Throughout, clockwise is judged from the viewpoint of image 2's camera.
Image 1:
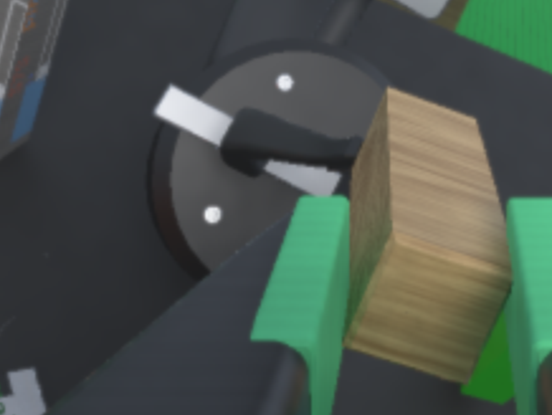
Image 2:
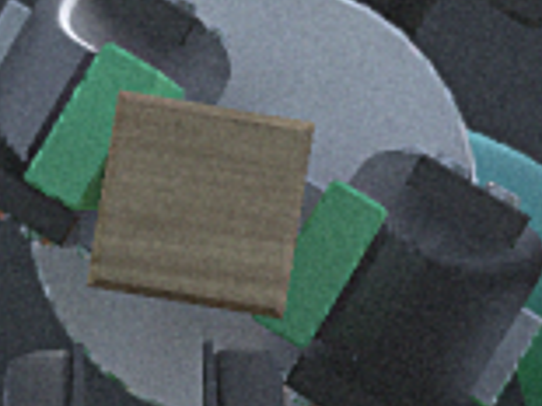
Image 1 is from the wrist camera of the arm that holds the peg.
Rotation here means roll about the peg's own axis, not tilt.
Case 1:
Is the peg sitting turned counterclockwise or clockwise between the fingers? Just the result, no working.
Counterclockwise
